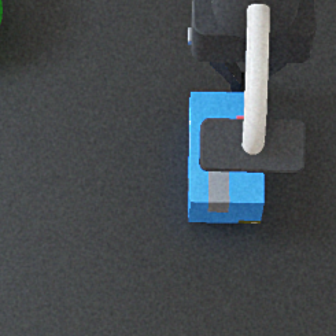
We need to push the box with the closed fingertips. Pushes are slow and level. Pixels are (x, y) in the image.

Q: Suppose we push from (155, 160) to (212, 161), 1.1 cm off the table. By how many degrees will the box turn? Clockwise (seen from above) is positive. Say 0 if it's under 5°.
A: 0
